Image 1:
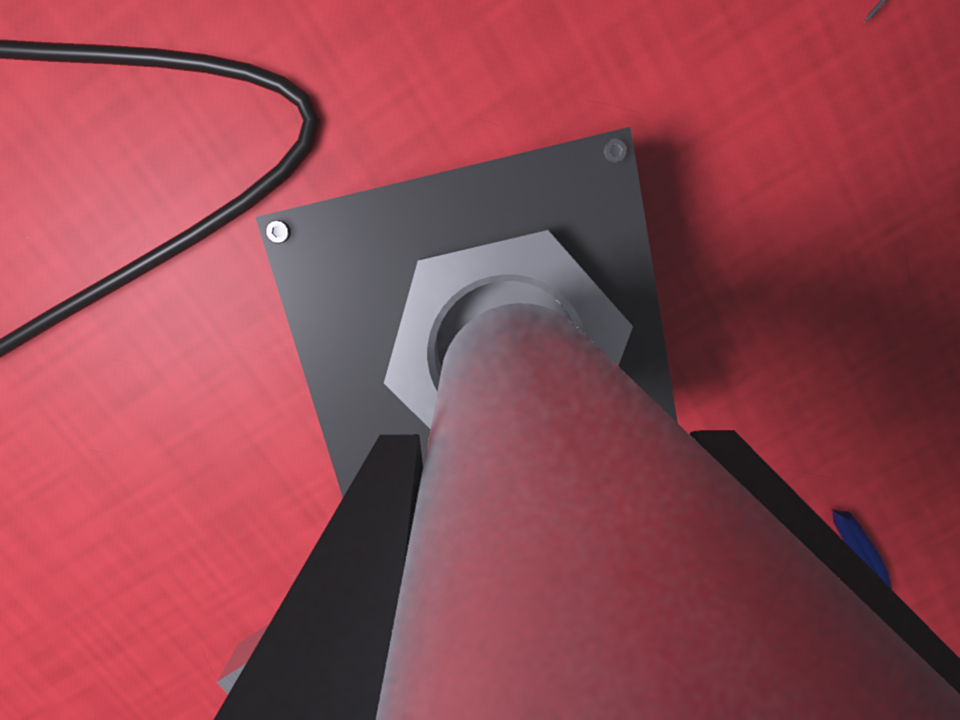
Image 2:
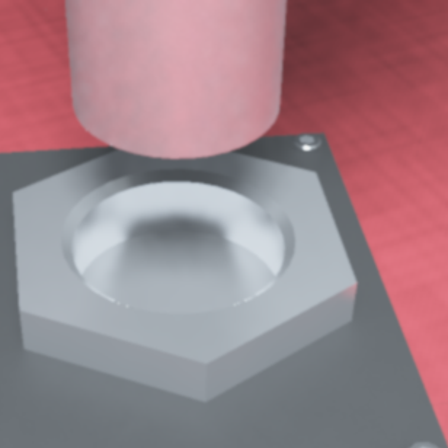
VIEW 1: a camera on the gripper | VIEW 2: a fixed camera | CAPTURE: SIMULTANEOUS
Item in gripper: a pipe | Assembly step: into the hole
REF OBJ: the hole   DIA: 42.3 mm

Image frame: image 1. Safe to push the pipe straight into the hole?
Yes. It's lined up and straight, so push it straight in.
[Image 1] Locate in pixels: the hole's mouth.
(507, 355)
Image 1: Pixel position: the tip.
(519, 381)
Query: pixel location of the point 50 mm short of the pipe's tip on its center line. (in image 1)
(546, 465)
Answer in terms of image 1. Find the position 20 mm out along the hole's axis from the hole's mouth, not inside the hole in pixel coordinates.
(512, 372)
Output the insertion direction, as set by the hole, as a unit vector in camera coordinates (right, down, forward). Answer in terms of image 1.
[-0.02, -0.23, 0.97]
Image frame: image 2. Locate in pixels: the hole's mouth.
(179, 236)
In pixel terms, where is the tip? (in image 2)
(176, 99)
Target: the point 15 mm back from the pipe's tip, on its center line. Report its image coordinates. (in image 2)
(176, 24)
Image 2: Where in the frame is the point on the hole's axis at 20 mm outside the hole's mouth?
(179, 151)
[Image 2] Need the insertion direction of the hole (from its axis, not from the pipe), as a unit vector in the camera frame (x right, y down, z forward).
[-0.04, 0.73, 0.69]
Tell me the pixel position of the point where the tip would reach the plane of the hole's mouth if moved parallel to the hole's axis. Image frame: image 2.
(176, 232)
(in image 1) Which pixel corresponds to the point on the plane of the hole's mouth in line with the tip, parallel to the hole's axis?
(510, 353)
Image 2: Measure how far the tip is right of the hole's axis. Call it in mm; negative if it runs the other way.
0
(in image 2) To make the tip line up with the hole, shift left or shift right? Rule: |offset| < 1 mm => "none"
none
